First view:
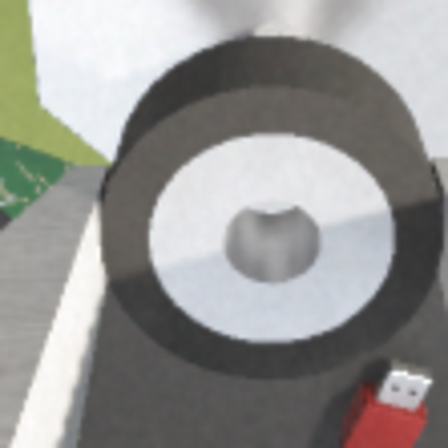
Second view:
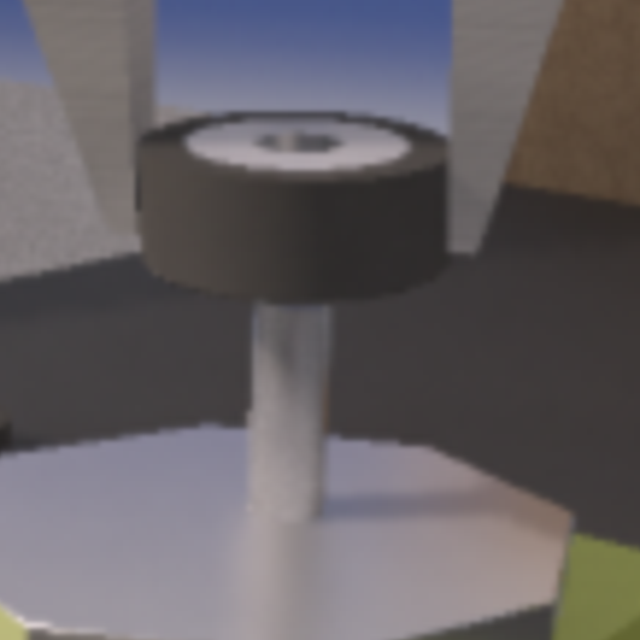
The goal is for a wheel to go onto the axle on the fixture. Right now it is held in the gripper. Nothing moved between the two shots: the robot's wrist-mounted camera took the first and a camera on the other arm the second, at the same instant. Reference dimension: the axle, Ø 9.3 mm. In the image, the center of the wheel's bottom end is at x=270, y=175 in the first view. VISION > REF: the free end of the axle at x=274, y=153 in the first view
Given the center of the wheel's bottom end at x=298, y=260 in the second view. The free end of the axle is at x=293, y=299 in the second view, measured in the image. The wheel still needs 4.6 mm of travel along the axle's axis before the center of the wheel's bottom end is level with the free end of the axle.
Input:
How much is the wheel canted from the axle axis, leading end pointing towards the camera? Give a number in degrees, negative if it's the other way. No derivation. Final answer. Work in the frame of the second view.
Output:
-4
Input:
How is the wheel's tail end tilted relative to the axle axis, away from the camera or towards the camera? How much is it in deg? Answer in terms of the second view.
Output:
4 degrees towards
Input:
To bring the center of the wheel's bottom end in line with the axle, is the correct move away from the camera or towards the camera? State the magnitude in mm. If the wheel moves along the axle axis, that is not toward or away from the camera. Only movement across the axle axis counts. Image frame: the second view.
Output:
0.1 mm away
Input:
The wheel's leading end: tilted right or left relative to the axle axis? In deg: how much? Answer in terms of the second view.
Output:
2 degrees right
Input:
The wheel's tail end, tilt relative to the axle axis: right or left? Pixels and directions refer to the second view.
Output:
left
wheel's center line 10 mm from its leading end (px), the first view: x=271, y=222
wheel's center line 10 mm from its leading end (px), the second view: x=298, y=177
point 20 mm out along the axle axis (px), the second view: x=300, y=129
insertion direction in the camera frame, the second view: [-0.07, 0.95, 0.31]
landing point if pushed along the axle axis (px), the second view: x=297, y=299
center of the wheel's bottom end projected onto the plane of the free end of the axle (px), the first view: x=271, y=153
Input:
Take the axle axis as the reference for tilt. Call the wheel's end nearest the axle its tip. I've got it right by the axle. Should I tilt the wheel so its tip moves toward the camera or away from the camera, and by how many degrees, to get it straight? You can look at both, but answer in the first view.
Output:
Tip toward the camera, 5°
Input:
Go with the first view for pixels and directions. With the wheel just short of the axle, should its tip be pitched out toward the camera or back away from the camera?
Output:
Out toward the camera
